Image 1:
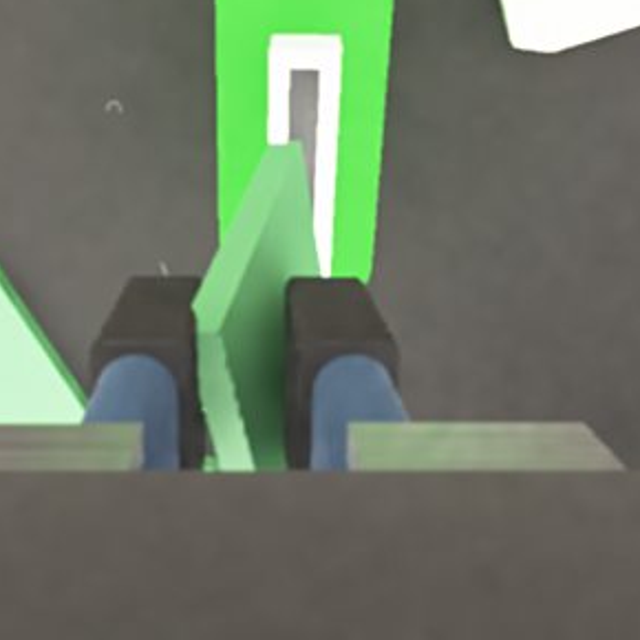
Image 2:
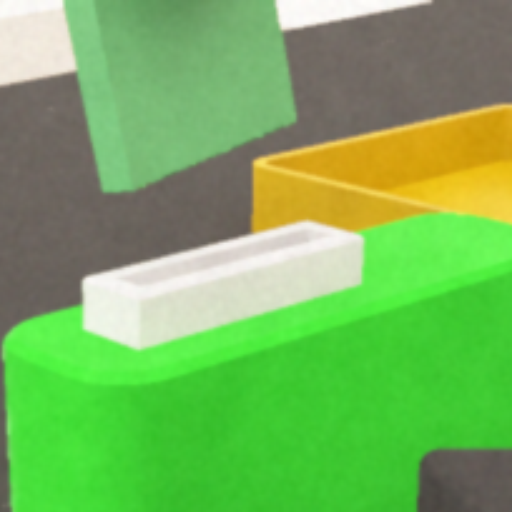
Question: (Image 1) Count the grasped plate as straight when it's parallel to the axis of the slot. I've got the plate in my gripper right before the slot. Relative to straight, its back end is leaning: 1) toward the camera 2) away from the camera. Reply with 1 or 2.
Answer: 2
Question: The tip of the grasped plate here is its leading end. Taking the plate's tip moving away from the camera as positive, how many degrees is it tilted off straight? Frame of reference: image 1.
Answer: -6°
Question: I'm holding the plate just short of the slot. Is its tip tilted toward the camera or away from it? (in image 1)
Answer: Toward the camera.
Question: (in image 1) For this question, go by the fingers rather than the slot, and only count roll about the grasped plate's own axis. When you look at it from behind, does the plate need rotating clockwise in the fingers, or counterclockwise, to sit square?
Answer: clockwise
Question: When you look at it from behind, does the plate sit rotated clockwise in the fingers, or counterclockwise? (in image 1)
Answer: counterclockwise
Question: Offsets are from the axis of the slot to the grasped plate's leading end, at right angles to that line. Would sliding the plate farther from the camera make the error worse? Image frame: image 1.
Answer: Yes
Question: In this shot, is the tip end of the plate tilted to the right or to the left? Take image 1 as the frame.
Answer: It's tilted to the right.
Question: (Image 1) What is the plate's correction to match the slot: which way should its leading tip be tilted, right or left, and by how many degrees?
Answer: Left, 11 degrees
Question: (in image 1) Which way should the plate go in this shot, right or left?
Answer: It should go left.
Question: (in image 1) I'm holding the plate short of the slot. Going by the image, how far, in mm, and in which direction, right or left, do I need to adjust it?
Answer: 1 mm, left
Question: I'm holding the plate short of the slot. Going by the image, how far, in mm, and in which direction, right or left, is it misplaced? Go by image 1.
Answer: 1 mm, right
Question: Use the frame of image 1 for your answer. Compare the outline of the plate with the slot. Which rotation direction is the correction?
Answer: Clockwise
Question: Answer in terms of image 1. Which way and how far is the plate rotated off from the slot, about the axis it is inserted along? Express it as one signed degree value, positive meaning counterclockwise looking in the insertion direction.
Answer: +10°
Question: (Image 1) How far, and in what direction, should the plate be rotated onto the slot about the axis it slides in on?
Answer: 10 degrees clockwise
